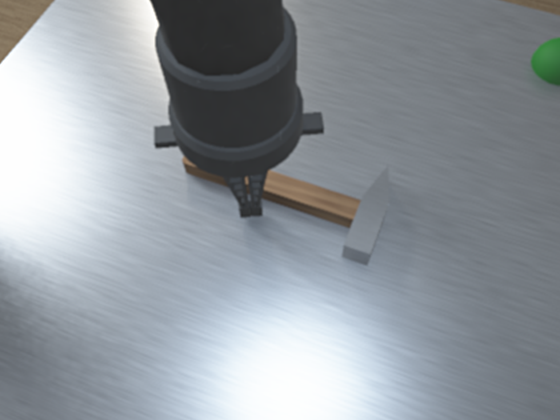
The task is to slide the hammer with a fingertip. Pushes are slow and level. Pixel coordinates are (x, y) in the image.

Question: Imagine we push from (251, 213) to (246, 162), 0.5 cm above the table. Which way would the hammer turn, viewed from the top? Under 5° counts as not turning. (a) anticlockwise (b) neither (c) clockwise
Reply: c
